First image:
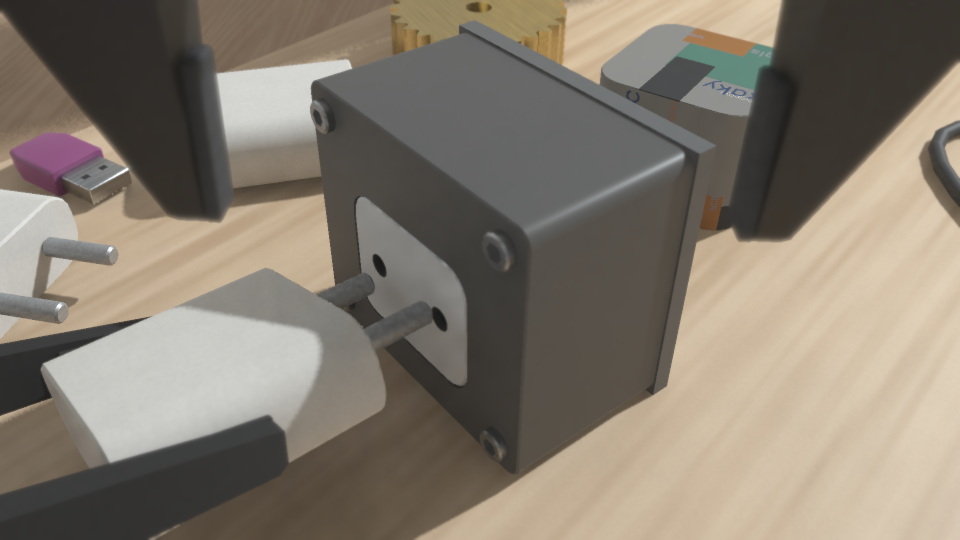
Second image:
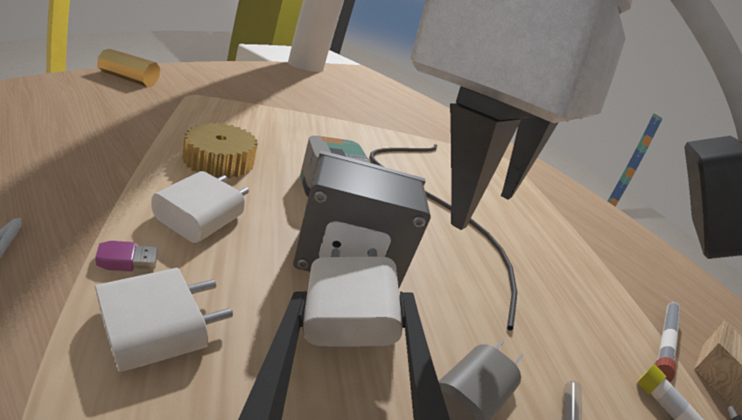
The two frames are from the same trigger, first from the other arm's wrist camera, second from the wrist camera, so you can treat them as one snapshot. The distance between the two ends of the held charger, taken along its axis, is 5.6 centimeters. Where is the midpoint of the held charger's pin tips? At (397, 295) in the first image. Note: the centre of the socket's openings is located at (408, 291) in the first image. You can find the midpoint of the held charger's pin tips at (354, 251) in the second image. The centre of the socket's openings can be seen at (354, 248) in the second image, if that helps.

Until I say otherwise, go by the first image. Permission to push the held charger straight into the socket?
No. Twist the held charger 16 deg clockwise, as seen from its rear end. Then push it straight in.
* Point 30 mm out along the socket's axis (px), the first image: (258, 364)
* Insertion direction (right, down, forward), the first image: [0.78, -0.38, 0.49]
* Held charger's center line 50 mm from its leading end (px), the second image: (352, 322)
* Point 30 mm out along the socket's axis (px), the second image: (352, 287)
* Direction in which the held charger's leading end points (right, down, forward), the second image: [-0.02, -0.52, 0.85]
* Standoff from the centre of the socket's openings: 2 mm
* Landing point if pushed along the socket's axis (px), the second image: (354, 248)
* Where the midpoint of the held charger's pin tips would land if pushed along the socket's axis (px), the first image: (408, 290)

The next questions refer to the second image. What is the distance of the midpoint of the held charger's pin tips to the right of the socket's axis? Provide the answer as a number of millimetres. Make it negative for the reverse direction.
0

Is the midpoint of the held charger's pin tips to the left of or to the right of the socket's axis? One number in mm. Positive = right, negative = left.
0
